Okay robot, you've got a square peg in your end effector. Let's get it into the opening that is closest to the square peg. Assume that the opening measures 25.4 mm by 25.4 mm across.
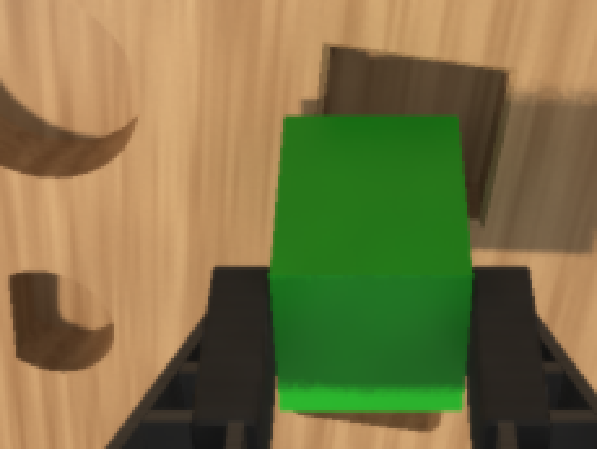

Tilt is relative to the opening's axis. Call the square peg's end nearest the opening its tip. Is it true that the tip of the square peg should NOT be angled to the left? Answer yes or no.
yes
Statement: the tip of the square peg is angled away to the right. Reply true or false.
false
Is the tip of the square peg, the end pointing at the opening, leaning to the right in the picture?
No
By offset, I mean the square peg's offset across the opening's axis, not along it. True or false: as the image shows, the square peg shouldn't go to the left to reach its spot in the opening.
True
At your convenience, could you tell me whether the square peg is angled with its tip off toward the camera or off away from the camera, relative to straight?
Toward
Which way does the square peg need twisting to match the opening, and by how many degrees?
Clockwise, 7°
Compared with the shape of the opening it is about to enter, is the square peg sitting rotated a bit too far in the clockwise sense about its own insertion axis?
No
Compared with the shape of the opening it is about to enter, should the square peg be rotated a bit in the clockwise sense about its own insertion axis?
Yes
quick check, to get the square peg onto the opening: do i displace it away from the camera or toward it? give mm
toward the camera, 7 mm
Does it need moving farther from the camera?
No.
